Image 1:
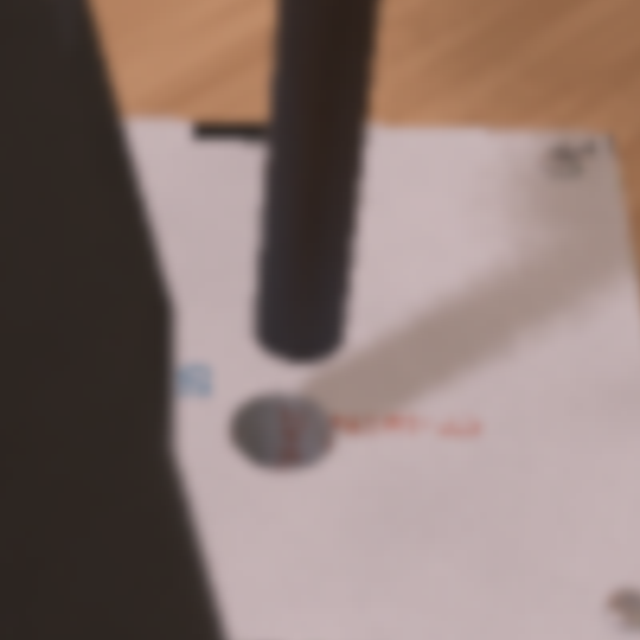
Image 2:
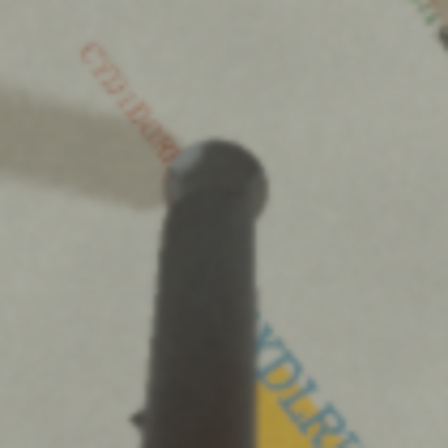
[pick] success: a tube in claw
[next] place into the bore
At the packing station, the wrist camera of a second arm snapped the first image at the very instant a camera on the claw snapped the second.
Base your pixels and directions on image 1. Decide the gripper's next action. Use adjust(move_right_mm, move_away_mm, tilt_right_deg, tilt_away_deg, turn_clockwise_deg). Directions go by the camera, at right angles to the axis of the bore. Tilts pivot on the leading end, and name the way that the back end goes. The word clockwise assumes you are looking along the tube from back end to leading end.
adjust(-0.7, -0.1, 0, 0, 0)
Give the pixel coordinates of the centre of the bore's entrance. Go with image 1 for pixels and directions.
(282, 431)
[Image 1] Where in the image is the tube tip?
(299, 330)
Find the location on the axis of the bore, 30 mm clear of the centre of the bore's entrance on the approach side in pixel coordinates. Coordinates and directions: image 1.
(305, 161)
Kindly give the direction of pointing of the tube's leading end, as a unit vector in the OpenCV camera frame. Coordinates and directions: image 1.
[-0.02, 0.75, 0.66]
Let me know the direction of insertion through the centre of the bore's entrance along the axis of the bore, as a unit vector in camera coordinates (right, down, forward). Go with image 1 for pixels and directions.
[-0.02, 0.75, 0.66]
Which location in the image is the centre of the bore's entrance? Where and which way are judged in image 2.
(215, 189)
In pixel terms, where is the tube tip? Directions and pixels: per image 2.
(208, 234)
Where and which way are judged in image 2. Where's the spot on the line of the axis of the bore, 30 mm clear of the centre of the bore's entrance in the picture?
(210, 332)
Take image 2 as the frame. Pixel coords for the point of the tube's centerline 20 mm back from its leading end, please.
(204, 335)
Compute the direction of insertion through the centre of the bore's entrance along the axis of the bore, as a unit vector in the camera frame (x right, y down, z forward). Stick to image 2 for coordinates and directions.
[0.02, -0.28, 0.96]
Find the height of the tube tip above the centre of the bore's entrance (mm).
11.8 mm
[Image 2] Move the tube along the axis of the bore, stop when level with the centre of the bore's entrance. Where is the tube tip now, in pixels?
(210, 183)
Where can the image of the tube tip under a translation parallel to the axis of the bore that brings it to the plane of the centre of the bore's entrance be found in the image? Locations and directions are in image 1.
(290, 431)
